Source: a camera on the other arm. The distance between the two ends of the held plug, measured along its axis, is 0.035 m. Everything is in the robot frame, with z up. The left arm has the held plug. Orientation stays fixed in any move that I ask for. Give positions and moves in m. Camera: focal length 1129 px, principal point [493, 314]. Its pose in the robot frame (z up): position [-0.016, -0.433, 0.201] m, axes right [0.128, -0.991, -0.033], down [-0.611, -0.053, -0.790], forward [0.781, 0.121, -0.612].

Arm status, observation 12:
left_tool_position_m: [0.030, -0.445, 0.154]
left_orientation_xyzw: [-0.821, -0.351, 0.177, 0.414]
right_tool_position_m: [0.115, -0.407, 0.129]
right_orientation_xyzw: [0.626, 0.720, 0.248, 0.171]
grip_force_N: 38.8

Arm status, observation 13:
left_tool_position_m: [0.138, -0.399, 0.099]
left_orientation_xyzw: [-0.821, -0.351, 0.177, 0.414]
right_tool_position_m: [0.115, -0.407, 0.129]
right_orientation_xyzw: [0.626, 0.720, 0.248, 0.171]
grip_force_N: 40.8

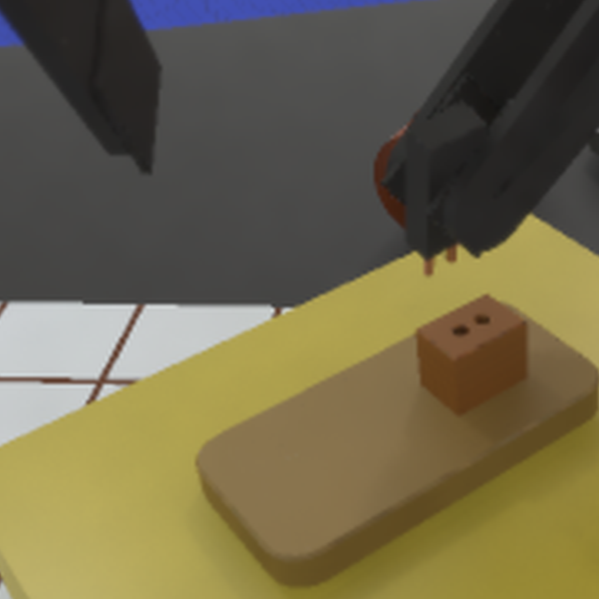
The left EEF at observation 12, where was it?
[0.030, -0.445, 0.154]
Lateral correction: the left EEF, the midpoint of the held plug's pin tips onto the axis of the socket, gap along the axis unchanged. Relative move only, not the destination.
[0.003, -0.005, 0.000]
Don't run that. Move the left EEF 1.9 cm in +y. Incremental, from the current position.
[0.000, 0.019, 0.000]
